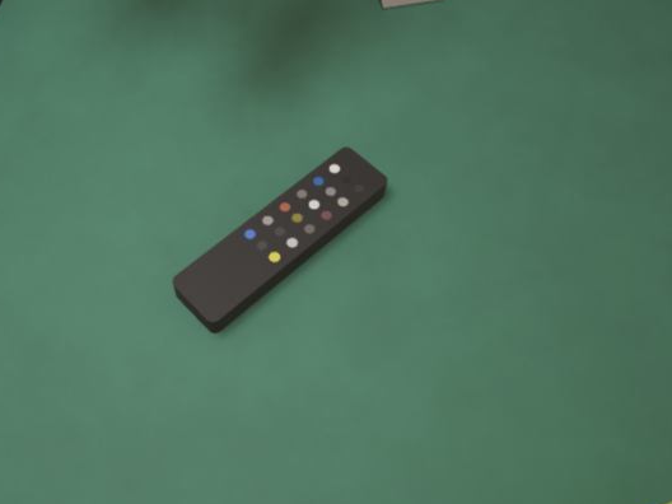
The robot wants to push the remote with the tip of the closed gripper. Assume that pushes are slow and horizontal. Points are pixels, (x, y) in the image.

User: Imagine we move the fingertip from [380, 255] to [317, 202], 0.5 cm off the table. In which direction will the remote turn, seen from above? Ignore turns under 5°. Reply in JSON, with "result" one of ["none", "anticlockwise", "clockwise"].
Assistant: {"result": "anticlockwise"}
